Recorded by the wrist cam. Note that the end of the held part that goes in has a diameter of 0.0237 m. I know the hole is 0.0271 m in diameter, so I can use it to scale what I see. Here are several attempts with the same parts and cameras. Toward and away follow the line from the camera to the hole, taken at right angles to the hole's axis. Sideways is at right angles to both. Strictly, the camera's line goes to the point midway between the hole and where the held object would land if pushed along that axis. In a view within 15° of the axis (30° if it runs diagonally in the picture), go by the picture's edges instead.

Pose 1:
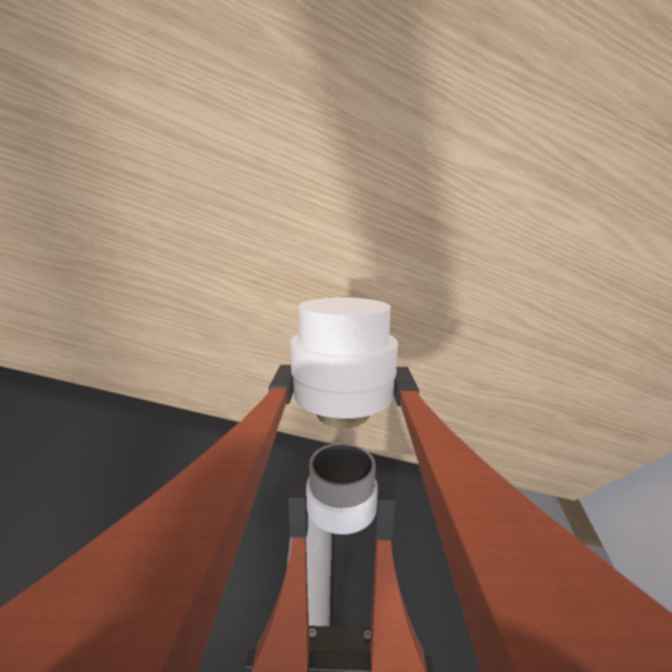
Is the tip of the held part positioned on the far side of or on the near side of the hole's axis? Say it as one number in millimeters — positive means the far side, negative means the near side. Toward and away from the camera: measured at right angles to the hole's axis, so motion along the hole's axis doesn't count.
0.0
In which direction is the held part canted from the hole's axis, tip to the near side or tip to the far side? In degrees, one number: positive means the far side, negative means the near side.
0
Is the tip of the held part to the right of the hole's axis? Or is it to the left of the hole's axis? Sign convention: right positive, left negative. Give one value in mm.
0.0
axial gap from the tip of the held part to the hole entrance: 24.6 mm

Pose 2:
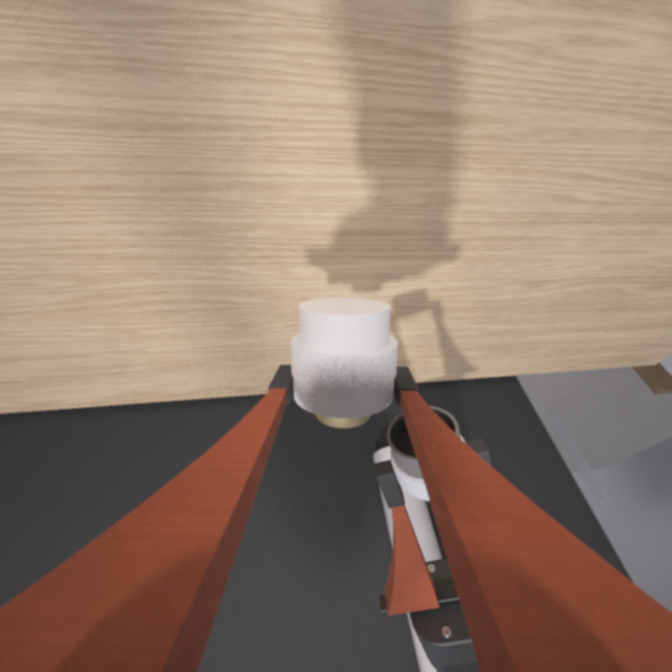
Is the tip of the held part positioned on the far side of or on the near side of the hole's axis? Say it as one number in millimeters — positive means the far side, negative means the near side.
+9.7
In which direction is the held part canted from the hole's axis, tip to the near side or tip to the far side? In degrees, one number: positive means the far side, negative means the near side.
-10
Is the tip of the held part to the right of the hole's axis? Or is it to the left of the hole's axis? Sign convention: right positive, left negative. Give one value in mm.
-29.0
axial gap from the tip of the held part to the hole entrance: 13.5 mm

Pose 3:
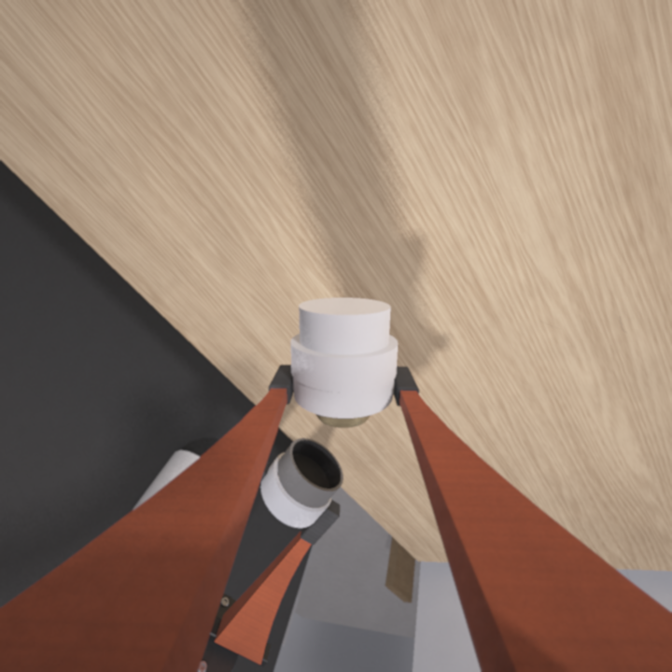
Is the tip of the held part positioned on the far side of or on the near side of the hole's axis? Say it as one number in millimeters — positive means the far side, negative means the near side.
-3.7
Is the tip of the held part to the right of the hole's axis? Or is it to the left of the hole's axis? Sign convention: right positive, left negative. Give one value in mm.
-4.8
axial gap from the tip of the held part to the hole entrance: 29.3 mm
